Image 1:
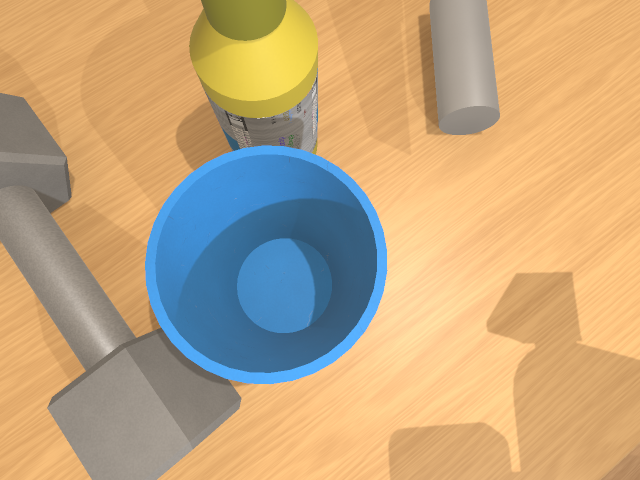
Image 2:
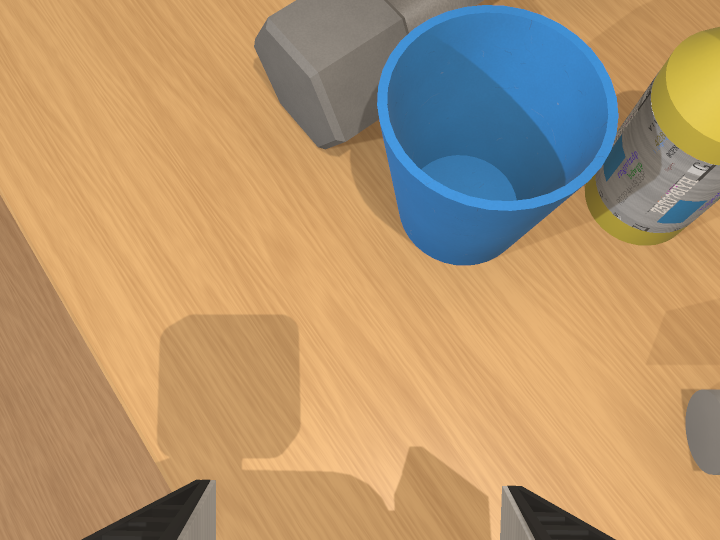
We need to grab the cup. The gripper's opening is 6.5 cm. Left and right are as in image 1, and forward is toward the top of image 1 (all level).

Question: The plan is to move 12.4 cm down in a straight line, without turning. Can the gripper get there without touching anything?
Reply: No.
